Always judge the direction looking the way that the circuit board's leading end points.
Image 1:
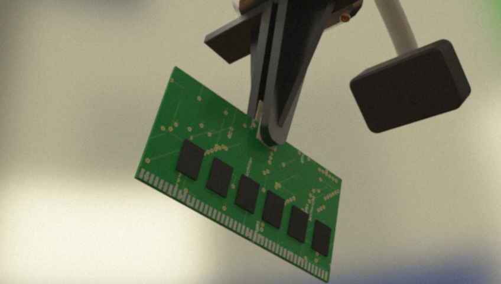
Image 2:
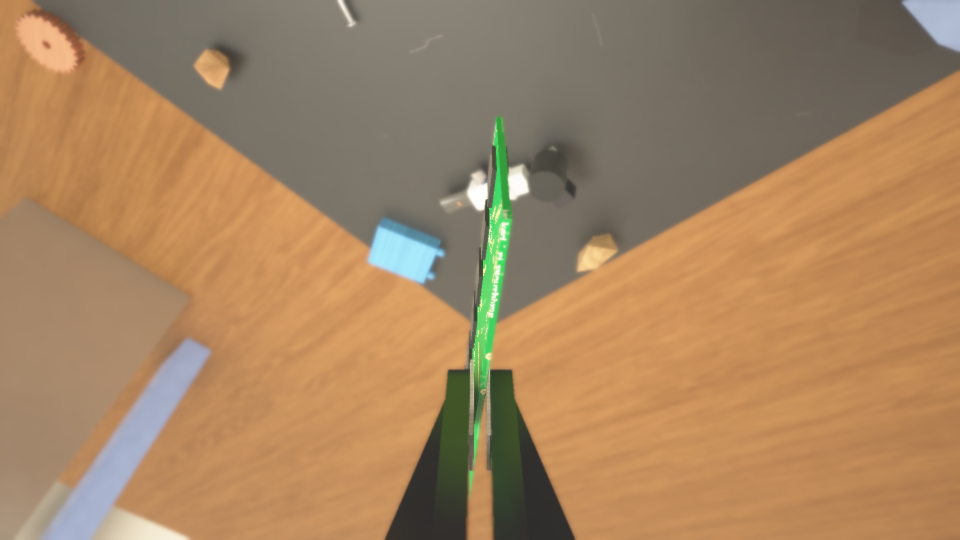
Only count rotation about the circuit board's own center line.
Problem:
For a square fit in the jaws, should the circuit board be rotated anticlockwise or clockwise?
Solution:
Anticlockwise
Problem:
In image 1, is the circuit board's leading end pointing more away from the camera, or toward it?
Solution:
Toward
